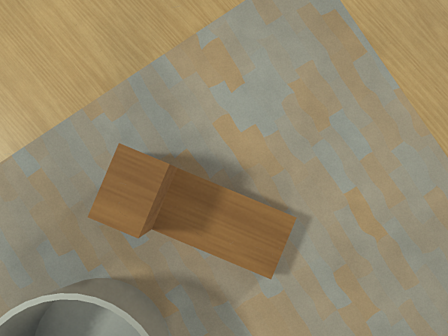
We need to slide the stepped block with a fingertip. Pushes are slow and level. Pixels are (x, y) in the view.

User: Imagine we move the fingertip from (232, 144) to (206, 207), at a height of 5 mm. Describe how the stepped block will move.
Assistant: It slides, and turns clockwise by about 25° (seen from above).
